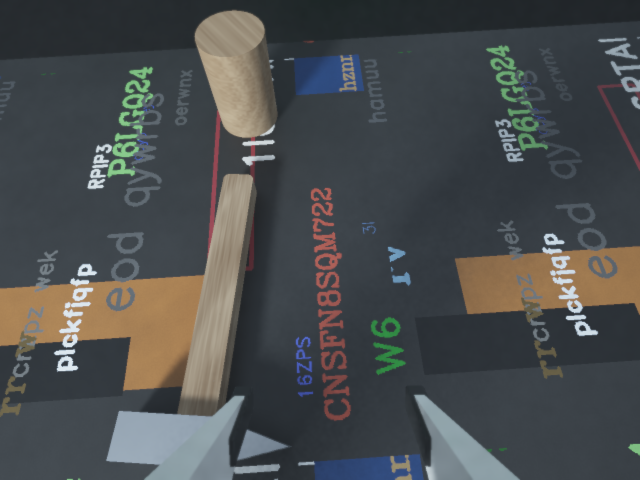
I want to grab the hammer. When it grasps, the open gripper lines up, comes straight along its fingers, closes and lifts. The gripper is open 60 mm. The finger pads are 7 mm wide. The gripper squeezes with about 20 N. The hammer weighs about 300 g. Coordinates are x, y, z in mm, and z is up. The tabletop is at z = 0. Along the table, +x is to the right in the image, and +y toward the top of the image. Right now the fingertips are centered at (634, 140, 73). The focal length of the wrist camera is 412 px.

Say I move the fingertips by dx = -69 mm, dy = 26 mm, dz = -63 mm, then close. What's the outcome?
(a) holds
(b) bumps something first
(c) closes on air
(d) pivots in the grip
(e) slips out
a

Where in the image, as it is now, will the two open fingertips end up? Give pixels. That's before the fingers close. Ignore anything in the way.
(153, 360) and (259, 360)

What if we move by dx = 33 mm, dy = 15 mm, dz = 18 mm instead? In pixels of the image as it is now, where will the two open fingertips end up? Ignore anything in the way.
(335, 349) and (497, 348)

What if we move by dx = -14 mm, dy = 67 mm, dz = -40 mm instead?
(249, 278) and (356, 277)

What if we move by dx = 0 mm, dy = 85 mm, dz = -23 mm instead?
(272, 234) and (383, 232)
